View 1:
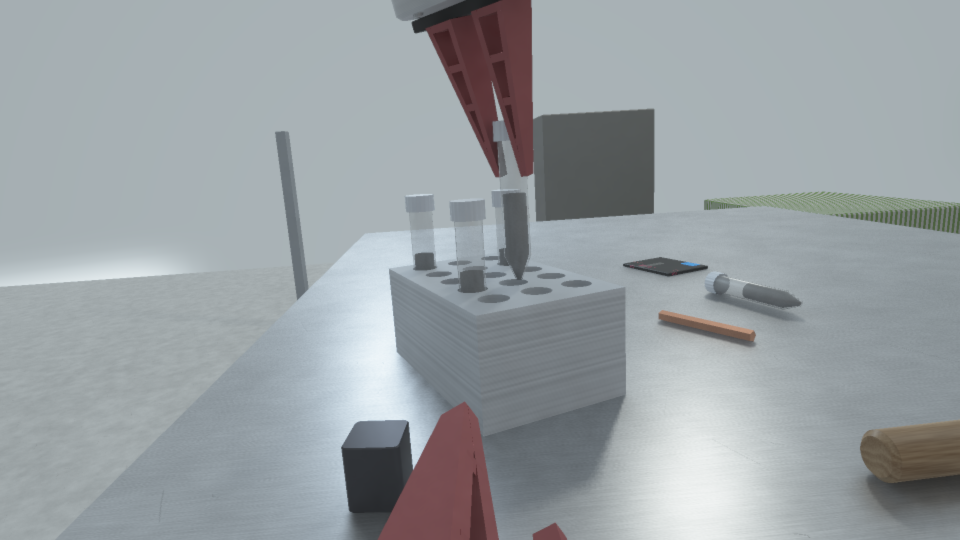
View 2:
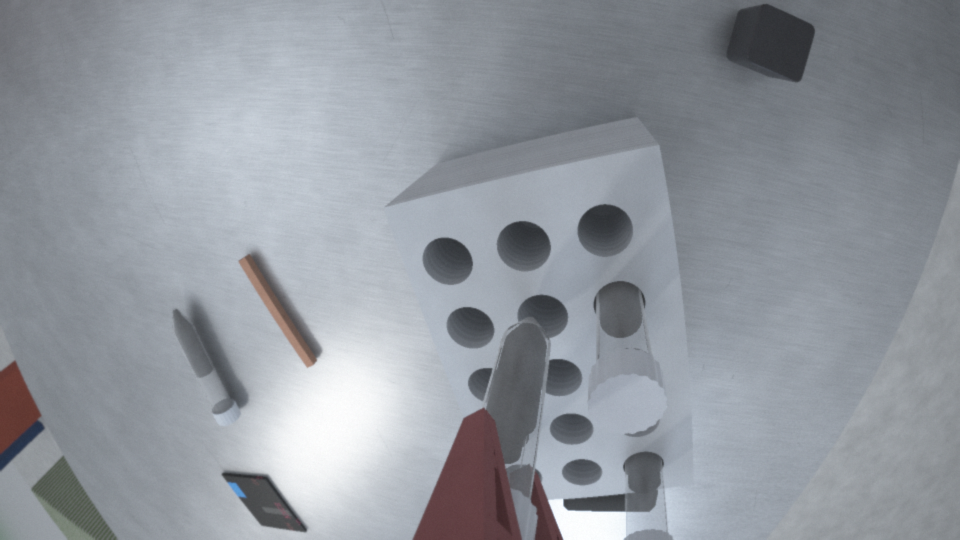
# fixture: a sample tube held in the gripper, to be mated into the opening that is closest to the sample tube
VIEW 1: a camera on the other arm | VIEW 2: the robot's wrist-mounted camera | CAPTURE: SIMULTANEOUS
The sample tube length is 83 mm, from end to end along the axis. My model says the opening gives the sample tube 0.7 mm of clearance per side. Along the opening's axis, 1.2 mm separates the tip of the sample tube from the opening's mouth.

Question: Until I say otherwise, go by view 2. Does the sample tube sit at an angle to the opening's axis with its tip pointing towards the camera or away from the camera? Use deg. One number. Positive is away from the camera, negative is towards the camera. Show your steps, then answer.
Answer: Tip at (530, 321)
50 mm back along its center line: (507, 431)
If it were straight, that would be at (504, 435)
The difference has a component of 4.0 px towards the camera
At about 3.08 px/mm, that's 4.0 / 3.08 = 1.3 mm
Its rear end leans asin(1.3 / 50) = 1° that way, so its tip points away from the camera
Answer: 1

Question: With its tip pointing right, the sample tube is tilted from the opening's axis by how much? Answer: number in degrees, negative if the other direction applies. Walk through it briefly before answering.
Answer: Tip at (530, 321)
50 mm back along its center line: (507, 431)
If it were straight, that would be at (504, 435)
The difference has a component of 2.7 px right
At about 4.44 px/mm, that's 2.7 / 4.44 = 0.6 mm
Its rear end leans asin(0.6 / 50) = 1° that way, so its tip points left
Answer: -1

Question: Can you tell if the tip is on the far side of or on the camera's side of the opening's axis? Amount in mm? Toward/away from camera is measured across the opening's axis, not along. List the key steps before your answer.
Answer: View 2: tip at (530, 321), opening at (542, 317)
View 1: tip at (519, 279), opening at (513, 282)
Let g be the gap along the axis, d the offset away from view 2's camera, and s the offset to the right in view 2
s ≈ -3.5 mm
In view 2 it looks 2.1 mm out along the axis: 0.52 g + 0.86 d + 0.02 s = 2.1
In view 1 it looks 1.6 mm out along the axis: 0.97 g + 0.23 d - 0.02 s = 1.6
Solving: g = 1.1 mm, d = 1.8 mm
Answer: 1.8 mm to the far side

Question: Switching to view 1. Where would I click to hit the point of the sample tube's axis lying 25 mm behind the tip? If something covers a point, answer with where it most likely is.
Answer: (516, 233)

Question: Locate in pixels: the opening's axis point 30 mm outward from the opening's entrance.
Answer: (510, 226)

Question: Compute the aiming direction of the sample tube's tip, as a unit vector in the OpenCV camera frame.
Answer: [0.07, 0.97, 0.23]

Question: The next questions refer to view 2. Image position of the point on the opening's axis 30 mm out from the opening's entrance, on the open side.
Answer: (531, 376)

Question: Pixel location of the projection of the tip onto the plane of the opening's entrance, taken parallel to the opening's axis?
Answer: (530, 319)

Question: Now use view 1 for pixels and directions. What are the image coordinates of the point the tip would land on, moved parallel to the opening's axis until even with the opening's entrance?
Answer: (519, 281)

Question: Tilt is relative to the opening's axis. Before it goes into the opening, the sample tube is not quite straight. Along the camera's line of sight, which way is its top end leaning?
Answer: Toward the camera

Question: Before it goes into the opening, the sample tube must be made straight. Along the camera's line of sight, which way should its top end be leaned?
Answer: Away from the camera
